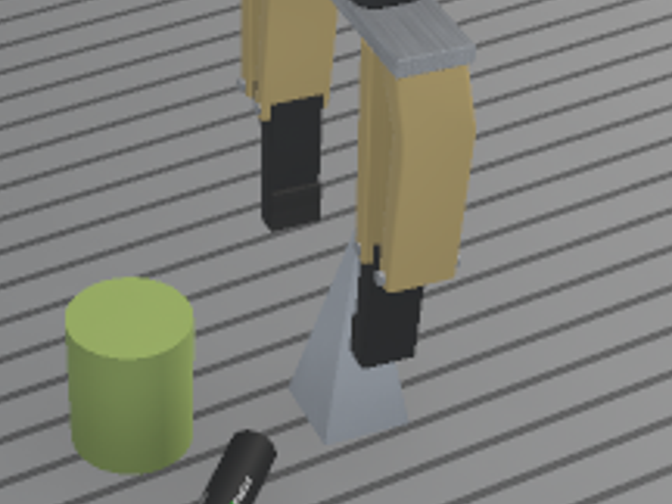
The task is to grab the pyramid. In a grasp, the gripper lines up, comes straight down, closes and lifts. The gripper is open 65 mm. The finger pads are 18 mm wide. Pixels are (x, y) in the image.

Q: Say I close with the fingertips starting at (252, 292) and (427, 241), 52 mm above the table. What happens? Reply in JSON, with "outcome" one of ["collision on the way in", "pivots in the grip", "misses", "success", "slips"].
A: {"outcome": "success"}
